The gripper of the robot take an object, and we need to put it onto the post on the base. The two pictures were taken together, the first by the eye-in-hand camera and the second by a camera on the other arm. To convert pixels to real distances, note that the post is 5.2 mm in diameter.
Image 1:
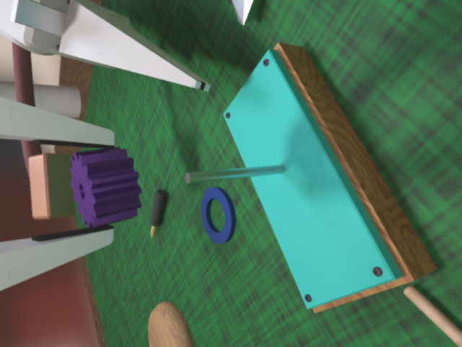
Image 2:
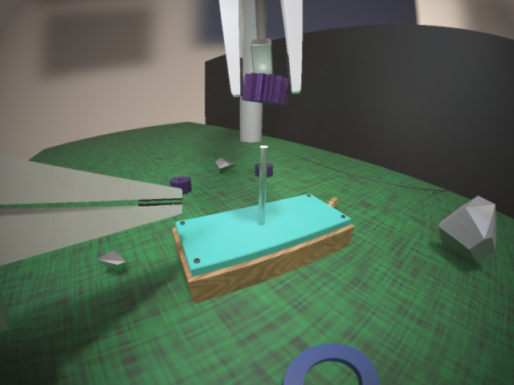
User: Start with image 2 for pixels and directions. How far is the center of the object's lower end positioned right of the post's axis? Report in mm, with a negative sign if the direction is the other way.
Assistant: -0.6
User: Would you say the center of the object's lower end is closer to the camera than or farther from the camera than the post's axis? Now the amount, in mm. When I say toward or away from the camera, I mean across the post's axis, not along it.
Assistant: 2.7 mm farther
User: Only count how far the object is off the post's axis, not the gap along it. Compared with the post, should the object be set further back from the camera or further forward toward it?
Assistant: Further forward
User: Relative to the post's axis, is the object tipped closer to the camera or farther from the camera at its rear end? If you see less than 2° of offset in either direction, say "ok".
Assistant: Farther
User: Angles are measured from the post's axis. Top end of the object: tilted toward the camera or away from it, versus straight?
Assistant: Away
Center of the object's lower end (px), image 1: [125, 182]
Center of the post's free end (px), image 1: [187, 178]
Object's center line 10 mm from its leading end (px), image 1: [101, 187]
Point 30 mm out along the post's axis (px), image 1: [123, 184]
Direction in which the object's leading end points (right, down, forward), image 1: [0.76, -0.17, 0.62]
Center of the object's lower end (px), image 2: [264, 102]
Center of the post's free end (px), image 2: [263, 146]
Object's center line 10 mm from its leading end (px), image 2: [265, 87]
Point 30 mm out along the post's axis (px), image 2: [265, 102]
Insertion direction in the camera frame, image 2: [-0.02, 0.91, 0.40]
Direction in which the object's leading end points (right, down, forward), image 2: [-0.11, 0.93, 0.34]
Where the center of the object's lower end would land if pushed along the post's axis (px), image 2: [262, 145]
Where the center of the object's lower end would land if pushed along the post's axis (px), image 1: [190, 176]
